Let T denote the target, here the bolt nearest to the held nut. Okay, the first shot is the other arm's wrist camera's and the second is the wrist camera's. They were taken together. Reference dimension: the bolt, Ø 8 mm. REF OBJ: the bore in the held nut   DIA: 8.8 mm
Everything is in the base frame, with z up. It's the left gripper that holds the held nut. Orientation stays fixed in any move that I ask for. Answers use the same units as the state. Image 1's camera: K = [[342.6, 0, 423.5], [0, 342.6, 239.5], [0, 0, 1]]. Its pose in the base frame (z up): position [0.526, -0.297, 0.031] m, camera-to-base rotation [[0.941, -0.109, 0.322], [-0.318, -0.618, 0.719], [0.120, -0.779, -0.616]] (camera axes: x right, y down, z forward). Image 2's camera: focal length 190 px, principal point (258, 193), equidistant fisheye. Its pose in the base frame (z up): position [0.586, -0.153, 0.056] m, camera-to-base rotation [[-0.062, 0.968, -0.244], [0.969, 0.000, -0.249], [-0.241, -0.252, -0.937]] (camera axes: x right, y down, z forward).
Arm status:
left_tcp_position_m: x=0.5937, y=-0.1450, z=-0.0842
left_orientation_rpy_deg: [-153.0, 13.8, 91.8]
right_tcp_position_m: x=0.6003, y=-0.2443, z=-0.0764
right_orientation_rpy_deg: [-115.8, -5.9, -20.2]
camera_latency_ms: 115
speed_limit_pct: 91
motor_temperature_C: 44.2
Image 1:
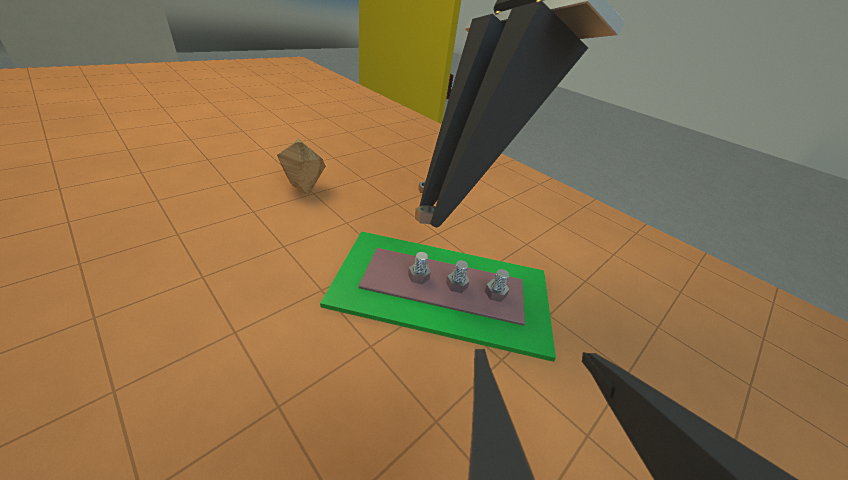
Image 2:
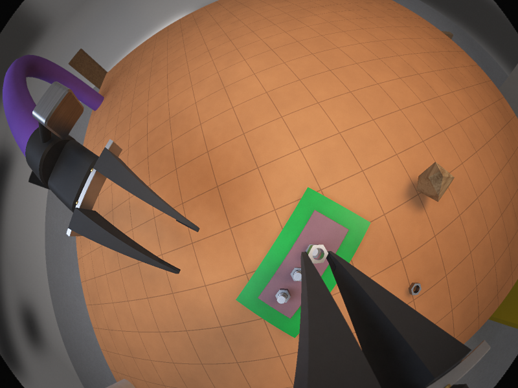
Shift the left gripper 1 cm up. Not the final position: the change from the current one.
x=0.0000, y=0.0000, z=0.0100
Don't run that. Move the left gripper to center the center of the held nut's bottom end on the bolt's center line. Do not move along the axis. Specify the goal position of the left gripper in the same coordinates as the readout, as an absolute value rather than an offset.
x=0.5938, y=-0.1451, z=-0.0842
